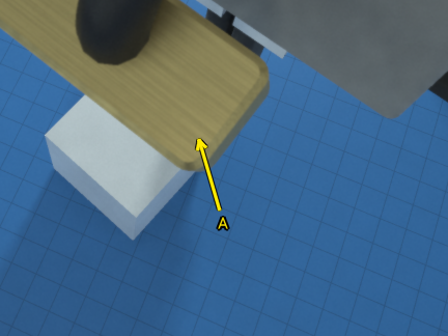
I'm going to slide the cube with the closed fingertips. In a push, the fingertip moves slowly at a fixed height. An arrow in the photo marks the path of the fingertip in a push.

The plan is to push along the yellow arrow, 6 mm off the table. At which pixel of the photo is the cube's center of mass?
(130, 149)

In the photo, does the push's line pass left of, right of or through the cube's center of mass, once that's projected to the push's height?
Right of it

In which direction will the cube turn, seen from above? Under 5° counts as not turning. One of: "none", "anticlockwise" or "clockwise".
anticlockwise
